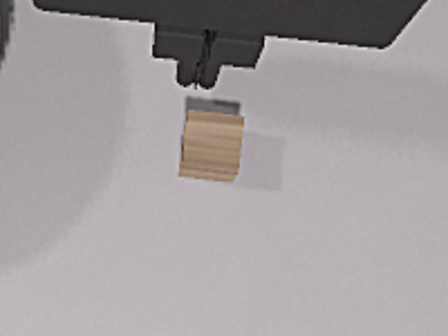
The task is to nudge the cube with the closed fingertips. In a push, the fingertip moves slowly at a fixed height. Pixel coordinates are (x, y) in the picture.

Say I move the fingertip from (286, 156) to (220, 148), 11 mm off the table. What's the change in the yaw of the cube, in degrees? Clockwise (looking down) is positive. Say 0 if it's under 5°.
0
